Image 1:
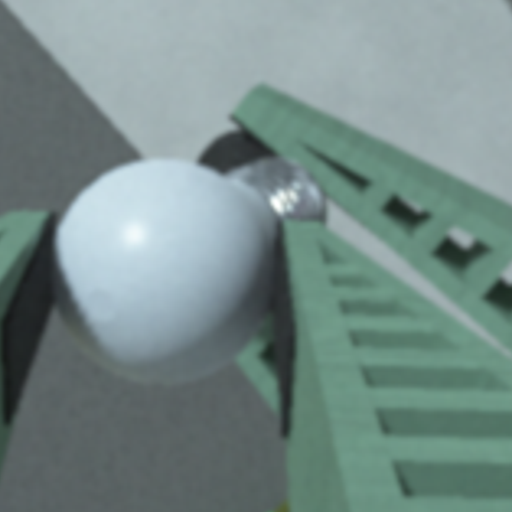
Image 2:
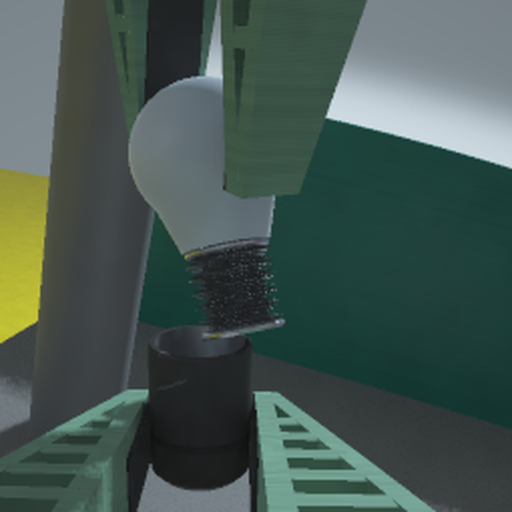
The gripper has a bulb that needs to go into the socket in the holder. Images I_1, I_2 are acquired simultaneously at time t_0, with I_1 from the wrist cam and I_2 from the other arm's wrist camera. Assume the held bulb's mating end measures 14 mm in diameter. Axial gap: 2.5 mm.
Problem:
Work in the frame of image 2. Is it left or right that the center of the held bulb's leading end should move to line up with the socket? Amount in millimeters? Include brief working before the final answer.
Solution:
Leading end at (243, 333), socket at (200, 341)
Gap along the axis ≈ 2.5 mm
Pushed straight in, it lands at (243, 348)
Its miss has a component of 43.2 px right
Scale that way ≈ 6.25 px/mm
Offset = 43.2 / 6.25 = 6.9 mm
So: 6.9 mm left
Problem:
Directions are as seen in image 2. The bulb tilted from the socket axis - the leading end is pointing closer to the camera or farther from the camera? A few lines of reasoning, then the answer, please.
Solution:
If it were straight, the bulb would be seen about 71° from end-on
It's seen about 89° from end-on
Its rear end leans 89 - 71 = 18° farther from the camera, so its leading end points closer to the camera
So: closer
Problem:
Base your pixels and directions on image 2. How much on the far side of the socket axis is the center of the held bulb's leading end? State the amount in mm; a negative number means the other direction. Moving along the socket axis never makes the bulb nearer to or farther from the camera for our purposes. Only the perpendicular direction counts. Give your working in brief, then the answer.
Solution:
Image 2: leading end at (243, 333), socket at (200, 341)
Image 1: leading end at (281, 208), socket at (233, 228)
Let g be the gap along the axis, d the offset away from image 2's camera, and s the offset to the right in image 2
s ≈ 6.9 mm
In image 2 it looks 1.3 mm out along the axis: 0.94 g + 0.34 d - 0.01 s = 1.3
In image 1 it looks 4.9 mm across the axis (right is positive): -0.96 d + 0.29 s = 4.9
Solving: g = 2.5 mm, d = -3.0 mm
So: -3.0
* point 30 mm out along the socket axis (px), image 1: (204, 310)
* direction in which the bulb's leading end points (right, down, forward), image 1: [0.51, -0.28, 0.81]
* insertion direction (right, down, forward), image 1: [0.16, -0.33, 0.93]
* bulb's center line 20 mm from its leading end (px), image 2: (218, 209)
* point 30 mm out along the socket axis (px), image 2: (200, 155)
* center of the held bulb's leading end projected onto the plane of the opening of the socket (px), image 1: (282, 202)
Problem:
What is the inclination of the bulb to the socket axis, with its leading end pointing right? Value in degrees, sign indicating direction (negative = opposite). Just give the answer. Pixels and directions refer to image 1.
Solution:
21
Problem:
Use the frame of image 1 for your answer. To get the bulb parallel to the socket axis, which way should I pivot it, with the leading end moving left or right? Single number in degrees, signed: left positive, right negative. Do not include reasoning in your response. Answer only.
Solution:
21
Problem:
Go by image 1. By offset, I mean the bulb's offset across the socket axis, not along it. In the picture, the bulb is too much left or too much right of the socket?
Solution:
Too much right
